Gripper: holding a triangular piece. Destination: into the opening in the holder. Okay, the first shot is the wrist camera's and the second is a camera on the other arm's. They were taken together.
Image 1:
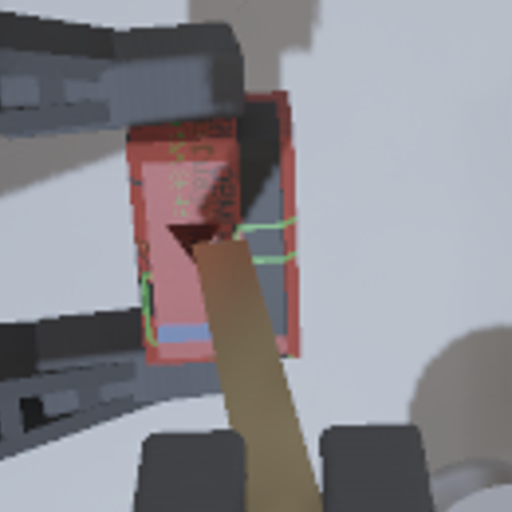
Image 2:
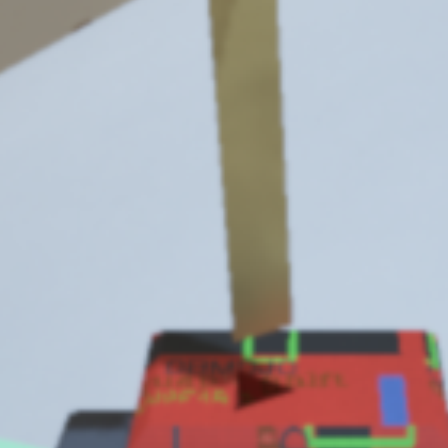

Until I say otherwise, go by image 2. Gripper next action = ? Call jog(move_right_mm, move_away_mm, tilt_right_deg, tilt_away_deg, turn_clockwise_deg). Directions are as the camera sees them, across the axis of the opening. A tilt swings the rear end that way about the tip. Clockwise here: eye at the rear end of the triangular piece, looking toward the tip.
jog(0.0, -3.7, 2, -6, 0)
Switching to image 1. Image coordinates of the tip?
(220, 255)
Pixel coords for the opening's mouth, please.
(194, 238)
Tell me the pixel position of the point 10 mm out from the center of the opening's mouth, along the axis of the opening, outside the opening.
(193, 270)
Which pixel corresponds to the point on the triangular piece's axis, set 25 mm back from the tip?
(241, 341)
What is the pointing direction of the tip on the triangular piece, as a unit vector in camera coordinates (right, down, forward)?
[-0.17, -0.47, 0.87]
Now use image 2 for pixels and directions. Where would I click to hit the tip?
(254, 326)
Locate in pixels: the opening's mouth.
(256, 389)
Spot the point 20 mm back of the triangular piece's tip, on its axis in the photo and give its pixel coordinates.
(243, 156)
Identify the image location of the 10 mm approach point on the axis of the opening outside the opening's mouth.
(253, 315)
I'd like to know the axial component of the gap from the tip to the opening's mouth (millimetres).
6.2
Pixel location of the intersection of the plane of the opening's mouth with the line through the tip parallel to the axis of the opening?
(256, 371)
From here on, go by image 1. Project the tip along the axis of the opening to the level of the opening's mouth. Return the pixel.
(220, 235)
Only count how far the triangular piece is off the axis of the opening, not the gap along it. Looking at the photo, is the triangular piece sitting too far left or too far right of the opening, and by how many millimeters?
Too far right, 3.6 mm
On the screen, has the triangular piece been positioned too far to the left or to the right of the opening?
It has been positioned too far to the right.
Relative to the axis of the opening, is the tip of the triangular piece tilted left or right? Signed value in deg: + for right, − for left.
-5.8
